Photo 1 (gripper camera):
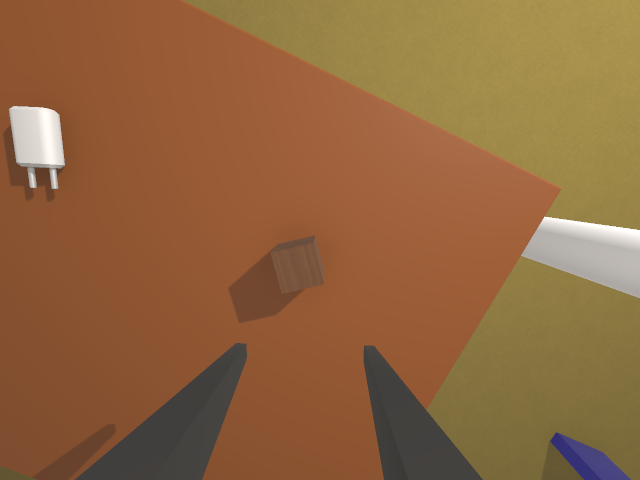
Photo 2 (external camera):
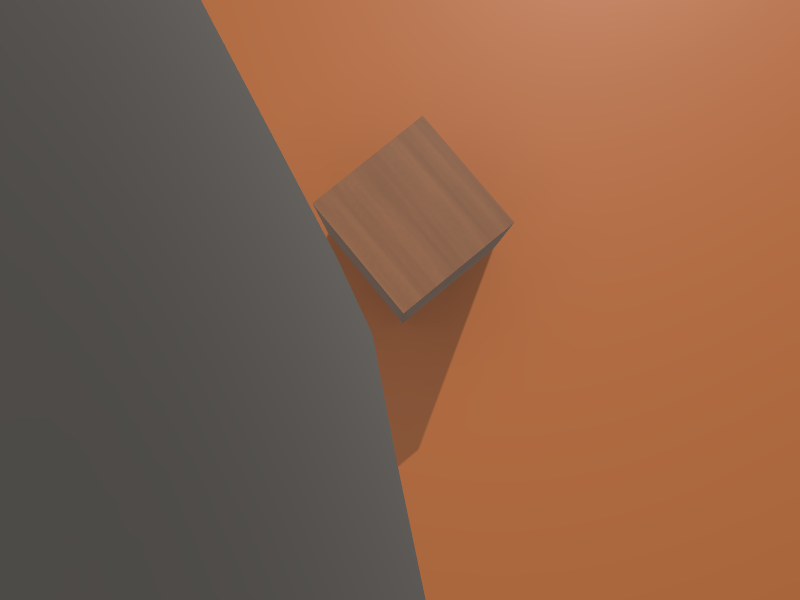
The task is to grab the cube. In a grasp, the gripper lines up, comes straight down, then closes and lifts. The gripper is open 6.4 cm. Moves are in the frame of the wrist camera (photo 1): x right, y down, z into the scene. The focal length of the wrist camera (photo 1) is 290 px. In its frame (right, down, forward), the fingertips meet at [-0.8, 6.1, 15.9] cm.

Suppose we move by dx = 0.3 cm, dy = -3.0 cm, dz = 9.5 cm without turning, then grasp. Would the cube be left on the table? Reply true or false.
false

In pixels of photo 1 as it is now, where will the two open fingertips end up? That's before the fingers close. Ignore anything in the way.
[277, 274] and [350, 275]
